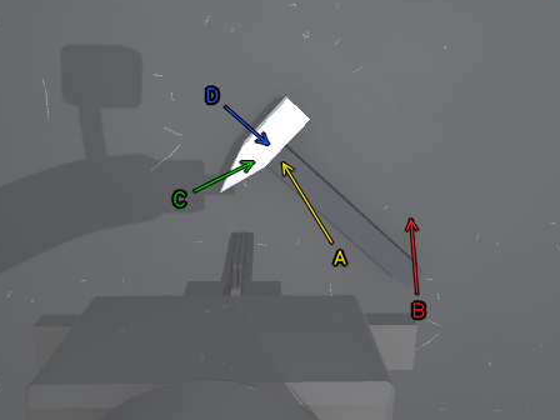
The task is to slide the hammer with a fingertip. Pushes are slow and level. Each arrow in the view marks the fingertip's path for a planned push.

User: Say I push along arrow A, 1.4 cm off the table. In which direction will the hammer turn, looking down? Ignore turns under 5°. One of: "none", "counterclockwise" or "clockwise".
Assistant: counterclockwise
